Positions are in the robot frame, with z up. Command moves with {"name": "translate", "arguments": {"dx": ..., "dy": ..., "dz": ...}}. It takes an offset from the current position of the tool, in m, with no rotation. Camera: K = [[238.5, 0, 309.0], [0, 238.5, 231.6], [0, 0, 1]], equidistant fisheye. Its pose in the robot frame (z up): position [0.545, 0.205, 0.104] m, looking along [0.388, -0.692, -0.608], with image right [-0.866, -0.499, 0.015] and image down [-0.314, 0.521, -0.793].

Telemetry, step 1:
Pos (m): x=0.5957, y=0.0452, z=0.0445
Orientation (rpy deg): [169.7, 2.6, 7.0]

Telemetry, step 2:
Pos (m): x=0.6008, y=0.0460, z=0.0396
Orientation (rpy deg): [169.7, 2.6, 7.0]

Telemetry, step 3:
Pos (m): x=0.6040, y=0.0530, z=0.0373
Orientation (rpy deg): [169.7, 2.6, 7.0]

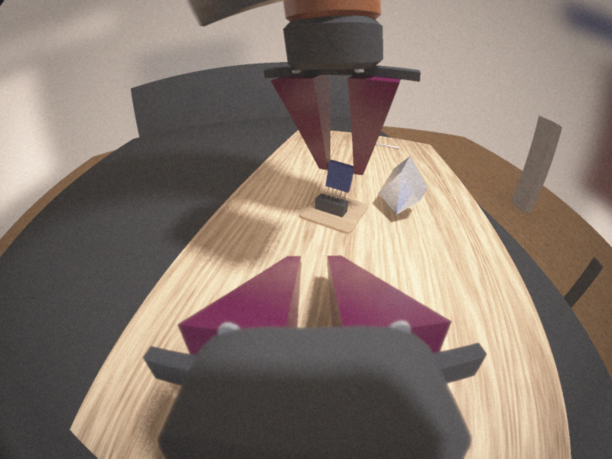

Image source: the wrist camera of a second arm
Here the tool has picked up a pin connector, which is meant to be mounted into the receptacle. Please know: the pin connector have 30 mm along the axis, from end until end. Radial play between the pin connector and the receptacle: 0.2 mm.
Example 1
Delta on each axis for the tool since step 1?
x=0.0083, y=0.0078, z=-0.0072

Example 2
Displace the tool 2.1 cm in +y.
{"name": "translate", "arguments": {"dx": 0.0000, "dy": 0.0210, "dz": 0.0000}}
